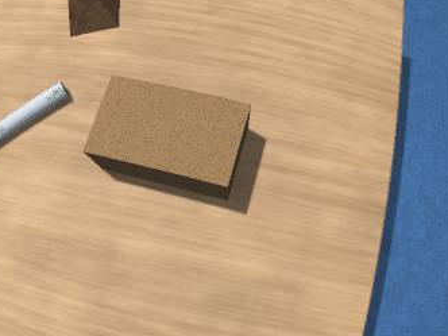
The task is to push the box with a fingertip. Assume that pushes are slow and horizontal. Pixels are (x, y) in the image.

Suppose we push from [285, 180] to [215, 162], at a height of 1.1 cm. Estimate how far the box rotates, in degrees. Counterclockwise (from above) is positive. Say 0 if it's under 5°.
0
